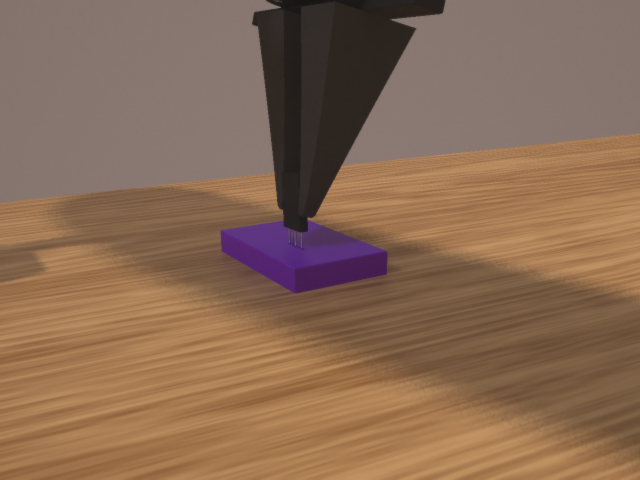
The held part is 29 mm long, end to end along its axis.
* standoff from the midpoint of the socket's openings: 0.3 mm
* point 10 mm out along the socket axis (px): [295, 221]
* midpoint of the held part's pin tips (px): [296, 245]

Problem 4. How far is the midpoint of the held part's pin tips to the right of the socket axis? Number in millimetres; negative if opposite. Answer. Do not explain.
0.0
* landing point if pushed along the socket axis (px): [296, 246]
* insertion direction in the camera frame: [0.02, 0.96, 0.26]
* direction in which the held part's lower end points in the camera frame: [0.03, 0.97, 0.23]

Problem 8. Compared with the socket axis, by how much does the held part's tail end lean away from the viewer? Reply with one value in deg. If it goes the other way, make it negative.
2.0
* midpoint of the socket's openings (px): [296, 246]
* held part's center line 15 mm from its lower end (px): [294, 208]

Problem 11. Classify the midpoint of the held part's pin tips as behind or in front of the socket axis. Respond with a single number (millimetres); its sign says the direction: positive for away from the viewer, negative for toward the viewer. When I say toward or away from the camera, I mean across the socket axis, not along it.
0.0
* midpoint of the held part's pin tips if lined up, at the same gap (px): [296, 245]
